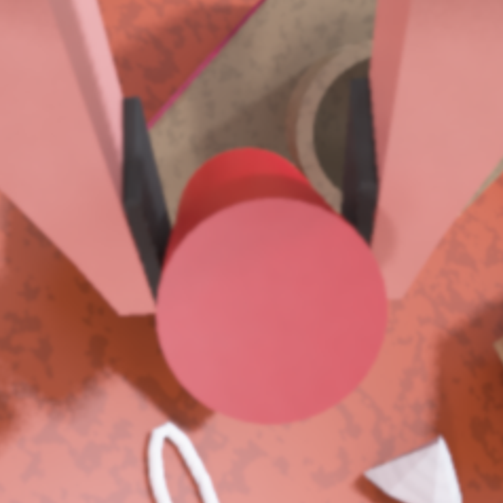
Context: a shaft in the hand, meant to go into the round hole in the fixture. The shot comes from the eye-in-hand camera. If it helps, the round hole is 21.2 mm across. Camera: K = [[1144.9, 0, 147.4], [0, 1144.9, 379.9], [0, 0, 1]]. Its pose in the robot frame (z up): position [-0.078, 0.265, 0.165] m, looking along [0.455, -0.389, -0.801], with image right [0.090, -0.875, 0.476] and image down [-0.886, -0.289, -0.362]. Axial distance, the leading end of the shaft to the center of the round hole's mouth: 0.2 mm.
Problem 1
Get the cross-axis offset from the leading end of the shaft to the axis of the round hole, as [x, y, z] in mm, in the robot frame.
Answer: [10.3, -12.2, 16.9]

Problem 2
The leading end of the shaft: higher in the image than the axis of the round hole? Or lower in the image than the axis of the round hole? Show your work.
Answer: Tip at (246,218), round hole at (387,131)
Gap along the axis ≈ 0.2 mm
Pushed straight in, it lands at (246,218)
Its miss has a component of 87.5 px down in the image
Scale that way ≈ 7.07 px/mm
Offset = 87.5 / 7.07 = 12.4 mm
Answer: lower

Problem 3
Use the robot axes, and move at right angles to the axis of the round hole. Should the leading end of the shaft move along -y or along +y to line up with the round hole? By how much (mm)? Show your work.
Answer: Move right ≈ 19.7 mm, along [0.06, -0.86, 0.51]
Move down in the image ≈ -12.4 mm, along [-0.74, -0.38, -0.56]
y: 19.7 × -0.86 + -12.4 × -0.38 = -12.2 mm
Answer: -y, 12.2 mm

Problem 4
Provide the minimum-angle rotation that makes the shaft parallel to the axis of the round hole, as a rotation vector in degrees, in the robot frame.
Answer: [0, 0, 0]

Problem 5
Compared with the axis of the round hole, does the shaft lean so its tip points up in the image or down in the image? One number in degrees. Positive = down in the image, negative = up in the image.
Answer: 0

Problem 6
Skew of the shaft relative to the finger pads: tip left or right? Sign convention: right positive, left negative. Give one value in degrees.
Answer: -3
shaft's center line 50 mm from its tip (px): (261,277)
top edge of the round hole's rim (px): (391,54)
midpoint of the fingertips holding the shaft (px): (257,266)
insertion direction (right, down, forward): [0.05, -0.26, 0.97]
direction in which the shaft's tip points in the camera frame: [0.05, -0.26, 0.96]
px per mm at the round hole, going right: 7.1
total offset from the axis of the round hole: 23.3 mm
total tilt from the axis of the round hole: 0 deg
